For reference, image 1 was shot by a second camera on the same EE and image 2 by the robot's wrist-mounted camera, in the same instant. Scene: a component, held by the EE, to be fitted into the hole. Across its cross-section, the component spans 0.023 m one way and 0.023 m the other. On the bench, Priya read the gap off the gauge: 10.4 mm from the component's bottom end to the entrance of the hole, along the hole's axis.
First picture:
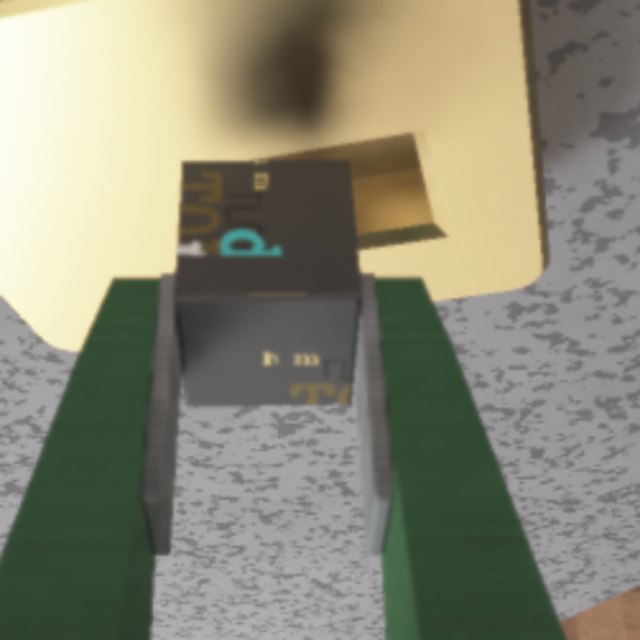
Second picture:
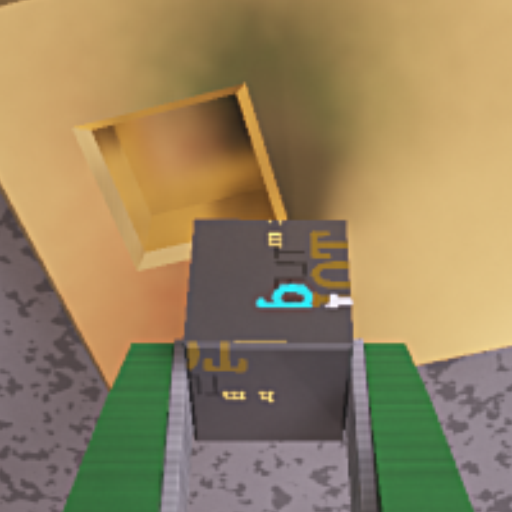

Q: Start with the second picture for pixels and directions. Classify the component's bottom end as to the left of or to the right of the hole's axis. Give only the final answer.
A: right
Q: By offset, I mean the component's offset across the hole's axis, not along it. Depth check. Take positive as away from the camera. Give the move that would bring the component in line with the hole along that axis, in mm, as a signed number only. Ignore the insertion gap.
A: -8.7
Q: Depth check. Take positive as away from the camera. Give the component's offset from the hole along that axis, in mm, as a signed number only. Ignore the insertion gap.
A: +8.7
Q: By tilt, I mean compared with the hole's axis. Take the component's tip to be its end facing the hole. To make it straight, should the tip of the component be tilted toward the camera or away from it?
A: The tip should be tilted 9.3° away from the camera.
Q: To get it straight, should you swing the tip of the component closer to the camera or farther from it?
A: farther
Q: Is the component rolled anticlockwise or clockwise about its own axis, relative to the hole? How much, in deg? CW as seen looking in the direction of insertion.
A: clockwise, 15.4 degrees
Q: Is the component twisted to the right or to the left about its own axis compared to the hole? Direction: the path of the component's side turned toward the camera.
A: right
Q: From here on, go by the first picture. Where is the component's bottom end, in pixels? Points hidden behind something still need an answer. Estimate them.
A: [266, 217]
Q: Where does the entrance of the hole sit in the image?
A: [351, 201]
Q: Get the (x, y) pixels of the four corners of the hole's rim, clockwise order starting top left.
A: [258, 167], [413, 140], [435, 232], [296, 253]
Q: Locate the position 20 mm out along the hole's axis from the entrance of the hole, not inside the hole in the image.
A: [356, 308]
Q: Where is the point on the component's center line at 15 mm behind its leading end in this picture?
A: [267, 294]
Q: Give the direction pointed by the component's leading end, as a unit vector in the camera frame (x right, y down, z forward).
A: [-0.04, -0.77, 0.64]
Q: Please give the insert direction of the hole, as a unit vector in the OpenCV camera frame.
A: [-0.02, -0.86, 0.51]
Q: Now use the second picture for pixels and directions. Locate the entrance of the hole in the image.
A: [187, 184]
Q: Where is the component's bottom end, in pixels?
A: [270, 271]
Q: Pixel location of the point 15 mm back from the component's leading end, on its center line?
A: [269, 341]
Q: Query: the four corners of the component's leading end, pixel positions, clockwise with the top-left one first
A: [198, 219], [341, 221], [334, 317], [206, 316]
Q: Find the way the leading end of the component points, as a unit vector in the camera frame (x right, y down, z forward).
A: [-0.02, -0.78, 0.62]
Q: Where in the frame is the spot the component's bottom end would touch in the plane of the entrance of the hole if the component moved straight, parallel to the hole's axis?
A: [270, 235]
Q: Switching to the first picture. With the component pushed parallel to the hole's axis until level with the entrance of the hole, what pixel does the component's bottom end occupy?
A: [266, 161]
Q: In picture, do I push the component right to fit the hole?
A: Yes
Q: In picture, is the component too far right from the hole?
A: No
